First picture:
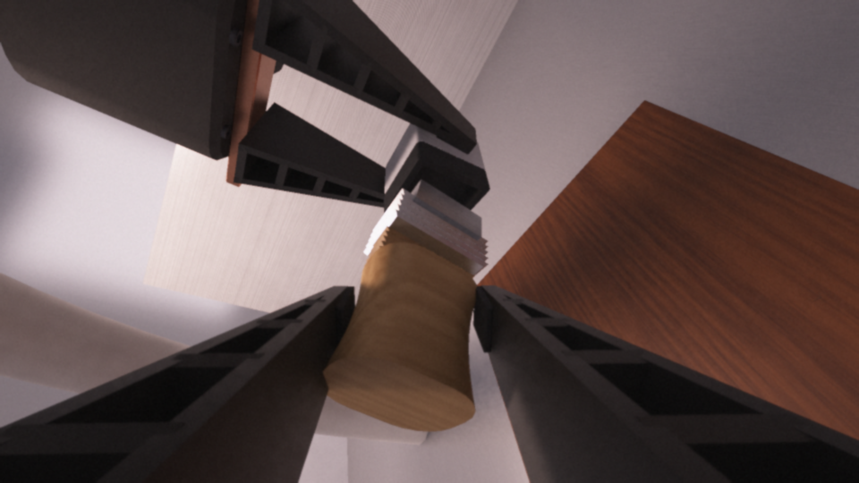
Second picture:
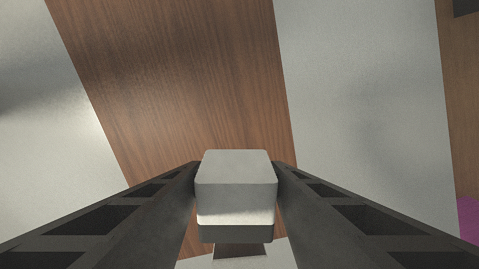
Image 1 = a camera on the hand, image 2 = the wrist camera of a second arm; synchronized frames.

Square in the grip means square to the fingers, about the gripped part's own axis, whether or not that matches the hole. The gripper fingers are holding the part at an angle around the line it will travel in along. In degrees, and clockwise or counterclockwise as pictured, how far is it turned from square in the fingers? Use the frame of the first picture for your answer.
31 degrees, clockwise

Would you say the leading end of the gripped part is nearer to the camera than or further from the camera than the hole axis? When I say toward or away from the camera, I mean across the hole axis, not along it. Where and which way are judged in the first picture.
Nearer

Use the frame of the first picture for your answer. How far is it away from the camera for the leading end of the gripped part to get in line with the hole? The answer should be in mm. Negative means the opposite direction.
3

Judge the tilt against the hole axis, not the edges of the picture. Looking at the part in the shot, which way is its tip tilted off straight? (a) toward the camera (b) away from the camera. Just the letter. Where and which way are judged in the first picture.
b

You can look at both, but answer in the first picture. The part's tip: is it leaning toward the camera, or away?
away

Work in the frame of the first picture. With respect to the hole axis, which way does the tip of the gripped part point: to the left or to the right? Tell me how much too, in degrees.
10 degrees right

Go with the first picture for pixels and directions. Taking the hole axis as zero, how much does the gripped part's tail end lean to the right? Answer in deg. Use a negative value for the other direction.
-10

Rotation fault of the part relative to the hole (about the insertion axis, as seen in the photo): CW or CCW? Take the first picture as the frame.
CW

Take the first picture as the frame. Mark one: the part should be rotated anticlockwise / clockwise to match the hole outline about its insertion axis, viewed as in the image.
anticlockwise

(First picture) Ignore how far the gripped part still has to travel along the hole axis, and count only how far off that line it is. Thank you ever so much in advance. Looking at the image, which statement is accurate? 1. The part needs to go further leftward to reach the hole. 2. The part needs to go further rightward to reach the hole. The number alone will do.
2

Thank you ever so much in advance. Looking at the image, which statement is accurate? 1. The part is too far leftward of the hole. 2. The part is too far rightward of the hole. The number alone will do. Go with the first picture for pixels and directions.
1
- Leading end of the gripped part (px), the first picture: [432, 220]
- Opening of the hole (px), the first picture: [435, 201]
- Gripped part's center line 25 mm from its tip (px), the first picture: [422, 270]
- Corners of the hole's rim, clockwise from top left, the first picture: [423, 165], [481, 190], [445, 230], [391, 211]
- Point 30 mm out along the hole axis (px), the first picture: [442, 266]
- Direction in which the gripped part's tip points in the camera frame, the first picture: [0.14, -0.64, 0.76]
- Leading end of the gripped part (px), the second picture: [238, 239]
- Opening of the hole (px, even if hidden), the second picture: [236, 215]
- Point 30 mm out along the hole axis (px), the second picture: [236, 260]
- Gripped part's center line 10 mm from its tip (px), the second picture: [239, 259]
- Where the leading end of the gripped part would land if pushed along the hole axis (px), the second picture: [238, 220]
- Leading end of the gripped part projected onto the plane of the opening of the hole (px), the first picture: [430, 196]

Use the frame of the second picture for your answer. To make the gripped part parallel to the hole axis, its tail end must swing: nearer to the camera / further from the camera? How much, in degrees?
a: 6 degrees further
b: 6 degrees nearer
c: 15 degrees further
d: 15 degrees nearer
c

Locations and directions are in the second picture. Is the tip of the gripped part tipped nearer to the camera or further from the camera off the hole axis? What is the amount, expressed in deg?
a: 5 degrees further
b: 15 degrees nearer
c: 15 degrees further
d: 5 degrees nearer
c

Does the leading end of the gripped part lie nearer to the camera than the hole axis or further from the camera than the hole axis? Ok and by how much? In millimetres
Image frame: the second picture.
3 mm nearer

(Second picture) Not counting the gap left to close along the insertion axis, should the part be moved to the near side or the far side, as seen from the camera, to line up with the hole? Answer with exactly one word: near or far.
far

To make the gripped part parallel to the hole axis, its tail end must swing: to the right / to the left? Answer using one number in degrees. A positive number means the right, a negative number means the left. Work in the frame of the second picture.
-4
